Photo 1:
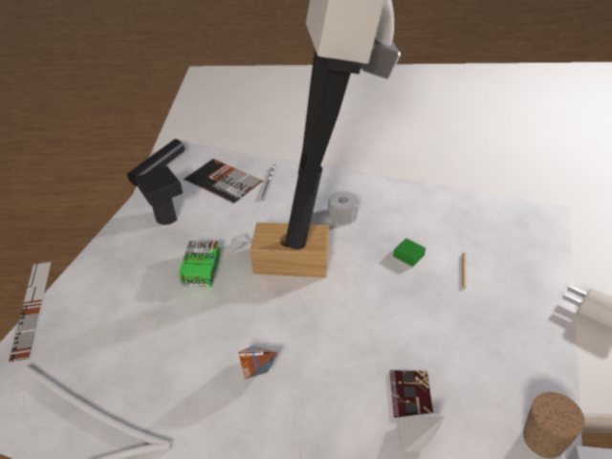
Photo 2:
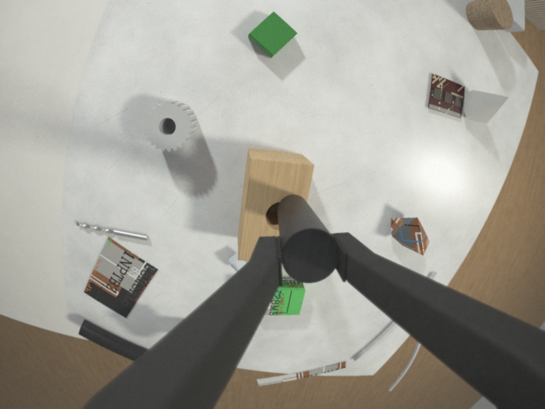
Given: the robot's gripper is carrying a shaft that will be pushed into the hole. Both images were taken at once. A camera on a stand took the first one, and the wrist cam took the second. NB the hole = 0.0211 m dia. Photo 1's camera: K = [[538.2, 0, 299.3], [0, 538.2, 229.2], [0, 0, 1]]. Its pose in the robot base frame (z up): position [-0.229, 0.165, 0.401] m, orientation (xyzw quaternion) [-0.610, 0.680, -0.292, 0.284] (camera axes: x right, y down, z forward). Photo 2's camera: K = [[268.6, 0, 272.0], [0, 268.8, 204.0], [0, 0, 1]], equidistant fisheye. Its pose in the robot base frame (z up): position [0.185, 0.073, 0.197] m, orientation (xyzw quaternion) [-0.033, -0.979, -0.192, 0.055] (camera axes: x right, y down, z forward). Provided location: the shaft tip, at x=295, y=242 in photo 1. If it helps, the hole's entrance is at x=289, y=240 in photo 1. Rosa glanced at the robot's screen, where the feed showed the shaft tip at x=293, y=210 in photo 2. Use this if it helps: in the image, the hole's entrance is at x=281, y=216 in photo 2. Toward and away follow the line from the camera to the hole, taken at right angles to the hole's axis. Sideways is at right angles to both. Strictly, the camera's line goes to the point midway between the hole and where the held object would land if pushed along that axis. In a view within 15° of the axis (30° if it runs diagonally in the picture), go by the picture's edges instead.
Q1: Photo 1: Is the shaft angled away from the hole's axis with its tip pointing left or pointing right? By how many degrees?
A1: left, 12 deg
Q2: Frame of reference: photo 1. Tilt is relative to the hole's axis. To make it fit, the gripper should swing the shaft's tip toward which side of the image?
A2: Right
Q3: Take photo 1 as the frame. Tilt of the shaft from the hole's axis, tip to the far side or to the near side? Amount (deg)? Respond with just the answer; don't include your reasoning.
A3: near side, 7 deg
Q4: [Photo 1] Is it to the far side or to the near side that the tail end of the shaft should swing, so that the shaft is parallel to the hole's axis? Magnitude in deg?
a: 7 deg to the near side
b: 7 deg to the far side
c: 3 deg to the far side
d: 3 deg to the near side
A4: a
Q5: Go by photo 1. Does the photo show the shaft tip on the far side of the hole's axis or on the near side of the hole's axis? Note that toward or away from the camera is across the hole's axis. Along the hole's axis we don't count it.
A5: near side
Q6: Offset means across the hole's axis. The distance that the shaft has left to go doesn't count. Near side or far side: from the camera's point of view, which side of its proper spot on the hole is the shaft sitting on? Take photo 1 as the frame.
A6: Near side
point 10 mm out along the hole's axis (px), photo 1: x=289, y=232
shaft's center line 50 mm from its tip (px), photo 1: x=304, y=200
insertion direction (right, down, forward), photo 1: [0.03, 0.74, 0.67]
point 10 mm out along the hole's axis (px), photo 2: x=283, y=222
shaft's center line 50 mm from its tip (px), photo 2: x=300, y=230
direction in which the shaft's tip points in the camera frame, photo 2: [0.00, -0.17, 0.99]
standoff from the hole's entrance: 2.7 mm
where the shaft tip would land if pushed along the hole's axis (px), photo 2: x=292, y=208
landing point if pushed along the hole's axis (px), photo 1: x=295, y=244
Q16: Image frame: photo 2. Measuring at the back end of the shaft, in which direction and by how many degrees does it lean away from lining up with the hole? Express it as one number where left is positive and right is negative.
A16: +2°
